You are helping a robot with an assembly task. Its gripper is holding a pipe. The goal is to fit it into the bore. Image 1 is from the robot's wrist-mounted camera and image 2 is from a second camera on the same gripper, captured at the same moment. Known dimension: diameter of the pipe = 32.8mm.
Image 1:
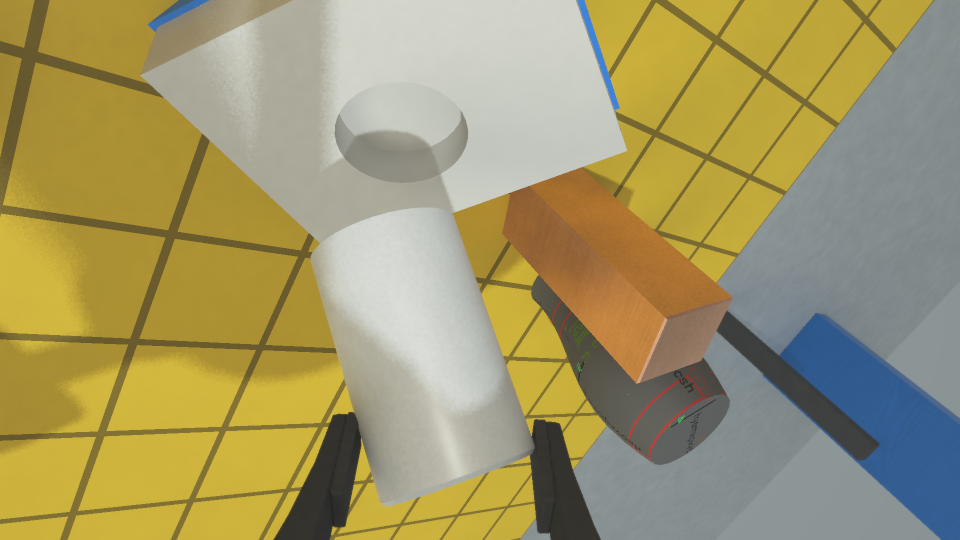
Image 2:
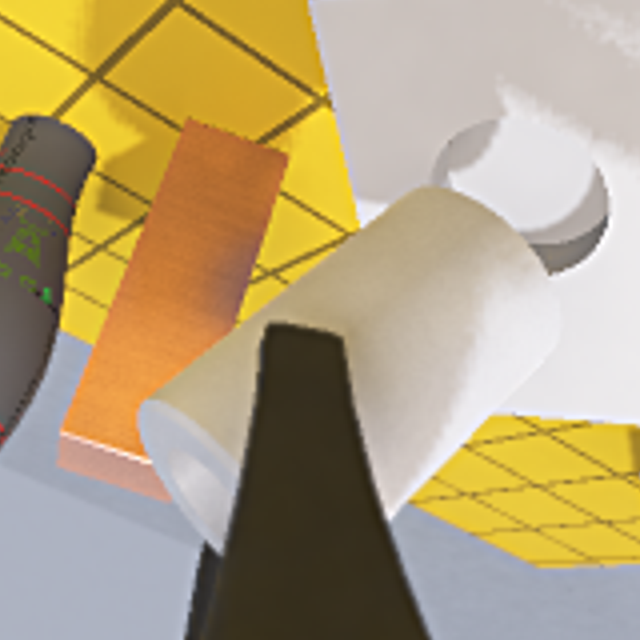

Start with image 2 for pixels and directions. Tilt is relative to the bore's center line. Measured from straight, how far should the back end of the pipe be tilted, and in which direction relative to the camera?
17°, toward the camera
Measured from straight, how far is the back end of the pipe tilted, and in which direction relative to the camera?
17°, away from the camera
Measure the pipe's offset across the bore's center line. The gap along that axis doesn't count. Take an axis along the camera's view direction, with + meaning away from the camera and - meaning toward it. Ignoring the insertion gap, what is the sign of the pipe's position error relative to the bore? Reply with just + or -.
-
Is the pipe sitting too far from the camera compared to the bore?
No
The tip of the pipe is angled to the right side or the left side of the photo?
It is angled to the right side.
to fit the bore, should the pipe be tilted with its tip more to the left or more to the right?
left
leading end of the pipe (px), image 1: [384, 241]
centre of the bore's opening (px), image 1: [402, 136]
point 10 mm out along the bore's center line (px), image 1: [402, 164]
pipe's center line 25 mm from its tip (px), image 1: [418, 348]
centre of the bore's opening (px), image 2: [516, 200]
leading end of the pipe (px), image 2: [471, 277]
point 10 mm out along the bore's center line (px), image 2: [503, 228]
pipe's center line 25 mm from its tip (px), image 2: [361, 375]
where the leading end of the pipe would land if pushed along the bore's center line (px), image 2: [518, 179]
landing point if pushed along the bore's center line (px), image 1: [384, 140]
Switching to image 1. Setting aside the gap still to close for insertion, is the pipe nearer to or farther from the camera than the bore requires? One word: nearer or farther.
farther
